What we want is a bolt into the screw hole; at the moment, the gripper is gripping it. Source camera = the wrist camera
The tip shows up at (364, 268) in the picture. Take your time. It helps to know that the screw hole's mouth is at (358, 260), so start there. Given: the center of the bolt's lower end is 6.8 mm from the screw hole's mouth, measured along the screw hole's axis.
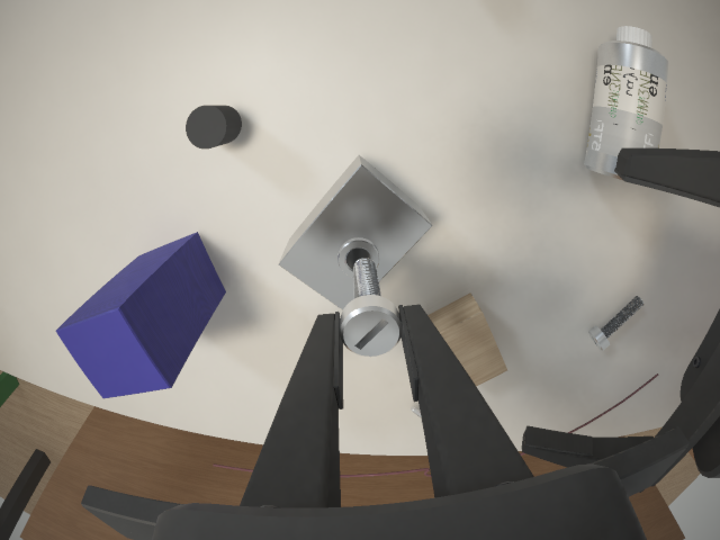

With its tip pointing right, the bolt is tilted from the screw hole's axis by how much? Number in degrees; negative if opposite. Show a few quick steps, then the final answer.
Tip at (364, 268)
30 mm back along its center line: (368, 304)
If it were straight, that would be at (368, 304)
The difference has a component of 0.0 px left
At about 2.9 px/mm, that's 0.0 / 2.9 = 0.0 mm
Its rear end leans asin(0.0 / 30) = 0° that way
So: 0
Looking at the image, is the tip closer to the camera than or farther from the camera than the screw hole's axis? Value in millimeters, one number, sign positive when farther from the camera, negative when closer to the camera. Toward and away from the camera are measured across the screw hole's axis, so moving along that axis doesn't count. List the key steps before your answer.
Tip at (364, 268), screw hole at (358, 260)
Gap along the axis ≈ 6.8 mm
Pushed straight in, it lands at (364, 261)
Its miss has a component of 2.1 px farther from the camera
Scale that way ≈ 2.1 px/mm
Offset = 2.1 / 2.1 = 1.0 mm
So: 1.0
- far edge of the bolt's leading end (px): (365, 278)
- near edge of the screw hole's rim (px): (357, 248)
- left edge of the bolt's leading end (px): (353, 269)
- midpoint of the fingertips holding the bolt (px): (369, 319)
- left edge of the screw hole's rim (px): (346, 261)
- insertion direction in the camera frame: [-0.03, -0.42, 0.91]
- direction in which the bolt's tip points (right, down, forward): [-0.03, -0.42, 0.91]
